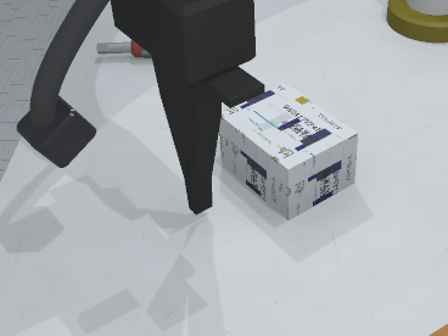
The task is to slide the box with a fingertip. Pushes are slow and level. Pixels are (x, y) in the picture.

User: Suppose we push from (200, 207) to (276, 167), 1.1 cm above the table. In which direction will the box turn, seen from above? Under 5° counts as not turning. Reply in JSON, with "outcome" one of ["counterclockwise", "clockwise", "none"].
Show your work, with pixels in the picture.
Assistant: In the picture, it goes mostly right.
The center of mass is at (286, 148). Projected to the push's height, it's at (286, 161).
The push's line passes through the center of mass.
Pushing right, through the center of mass, slides it with almost no turn.
Answer: {"outcome": "none"}
